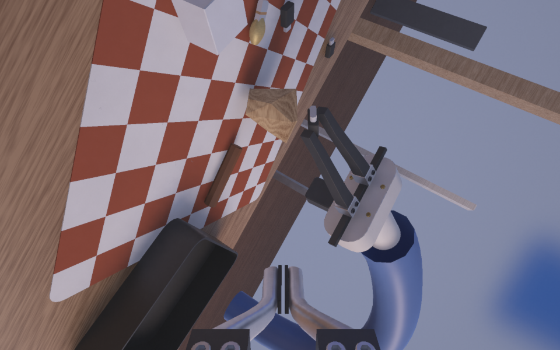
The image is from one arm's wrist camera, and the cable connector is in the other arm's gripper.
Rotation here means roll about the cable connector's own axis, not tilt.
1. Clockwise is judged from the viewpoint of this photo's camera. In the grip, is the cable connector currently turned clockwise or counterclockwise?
counterclockwise

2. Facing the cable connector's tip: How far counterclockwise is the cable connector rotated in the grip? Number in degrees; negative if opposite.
30

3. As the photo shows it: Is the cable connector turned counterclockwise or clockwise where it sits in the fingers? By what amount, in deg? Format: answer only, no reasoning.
counterclockwise, 30°

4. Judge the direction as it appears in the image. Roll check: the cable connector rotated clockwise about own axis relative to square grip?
no
